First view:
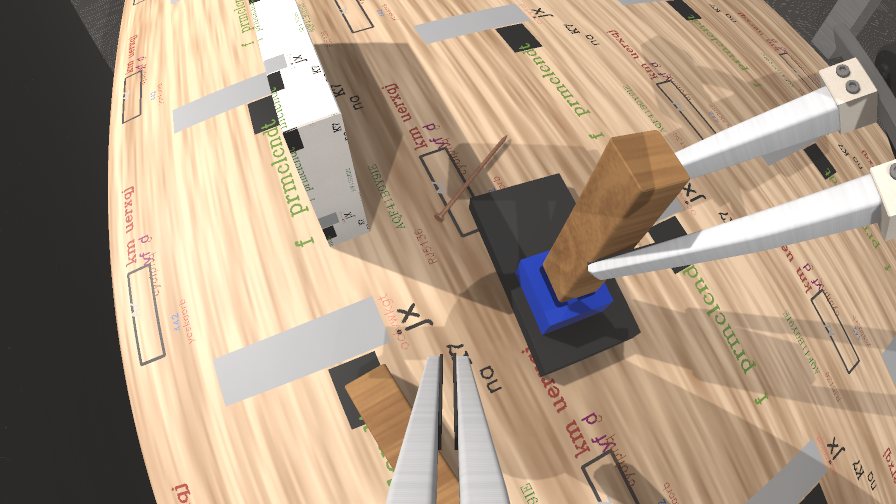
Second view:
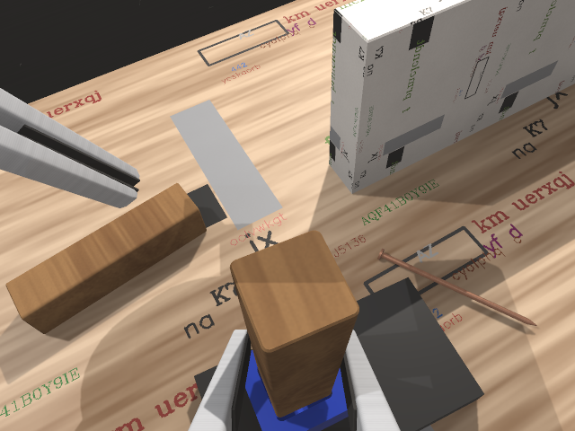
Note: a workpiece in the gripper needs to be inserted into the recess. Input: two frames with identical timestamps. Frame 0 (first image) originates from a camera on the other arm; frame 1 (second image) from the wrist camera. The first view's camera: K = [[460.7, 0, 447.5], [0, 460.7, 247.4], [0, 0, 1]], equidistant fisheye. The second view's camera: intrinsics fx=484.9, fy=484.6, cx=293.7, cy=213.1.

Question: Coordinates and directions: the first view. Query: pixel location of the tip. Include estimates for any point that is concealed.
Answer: (570,276)
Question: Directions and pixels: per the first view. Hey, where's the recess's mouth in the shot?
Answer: (567,280)
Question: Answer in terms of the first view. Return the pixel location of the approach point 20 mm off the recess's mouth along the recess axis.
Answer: (580,262)
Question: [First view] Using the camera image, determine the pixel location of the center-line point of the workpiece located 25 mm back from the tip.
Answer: (588,250)
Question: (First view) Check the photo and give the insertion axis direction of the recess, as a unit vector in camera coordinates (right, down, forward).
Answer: [-0.03, 0.44, 0.90]
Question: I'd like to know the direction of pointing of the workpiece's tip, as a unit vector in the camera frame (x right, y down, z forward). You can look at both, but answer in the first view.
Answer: [-0.07, 0.47, 0.88]
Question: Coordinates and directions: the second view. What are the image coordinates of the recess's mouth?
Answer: (294,380)
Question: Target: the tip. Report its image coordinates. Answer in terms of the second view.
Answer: (293,377)
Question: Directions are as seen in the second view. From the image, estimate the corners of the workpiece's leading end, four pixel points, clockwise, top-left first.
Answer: (257,362), (307,340), (331,393), (278,417)
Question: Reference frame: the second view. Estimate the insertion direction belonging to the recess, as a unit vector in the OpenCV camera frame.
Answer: [0.04, 0.54, 0.84]
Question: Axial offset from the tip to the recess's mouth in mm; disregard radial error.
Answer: 4 mm
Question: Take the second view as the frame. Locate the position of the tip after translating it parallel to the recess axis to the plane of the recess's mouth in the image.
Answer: (294,380)
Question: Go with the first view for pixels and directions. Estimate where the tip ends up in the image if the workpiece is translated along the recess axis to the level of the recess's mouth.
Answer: (567,280)
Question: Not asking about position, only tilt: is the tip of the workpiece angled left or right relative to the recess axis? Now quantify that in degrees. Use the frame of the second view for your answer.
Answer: 2° left
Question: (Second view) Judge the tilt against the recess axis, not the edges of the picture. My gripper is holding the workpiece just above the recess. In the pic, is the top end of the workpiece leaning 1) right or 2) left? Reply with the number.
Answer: 1
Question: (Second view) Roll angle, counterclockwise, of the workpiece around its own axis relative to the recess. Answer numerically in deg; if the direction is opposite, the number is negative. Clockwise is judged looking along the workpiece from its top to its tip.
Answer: -1
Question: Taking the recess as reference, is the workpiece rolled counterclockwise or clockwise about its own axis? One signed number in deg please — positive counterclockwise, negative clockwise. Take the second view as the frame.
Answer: -1
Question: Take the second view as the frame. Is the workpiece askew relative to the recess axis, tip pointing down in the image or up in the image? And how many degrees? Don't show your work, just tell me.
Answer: 2° up
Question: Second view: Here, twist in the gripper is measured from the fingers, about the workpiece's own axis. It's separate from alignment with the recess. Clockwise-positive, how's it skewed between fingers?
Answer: -23°
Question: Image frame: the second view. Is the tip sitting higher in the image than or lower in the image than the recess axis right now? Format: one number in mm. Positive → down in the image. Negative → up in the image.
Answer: 0
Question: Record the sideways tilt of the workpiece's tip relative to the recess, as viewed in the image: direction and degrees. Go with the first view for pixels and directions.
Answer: Left, 2°
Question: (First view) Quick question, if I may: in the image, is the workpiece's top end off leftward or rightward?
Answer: It is off 2° rightward.
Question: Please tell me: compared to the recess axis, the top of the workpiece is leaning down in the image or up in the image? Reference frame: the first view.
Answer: up
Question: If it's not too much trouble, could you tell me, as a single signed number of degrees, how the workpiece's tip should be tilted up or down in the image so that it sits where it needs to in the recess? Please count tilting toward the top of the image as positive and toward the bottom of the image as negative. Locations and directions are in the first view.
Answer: +2°
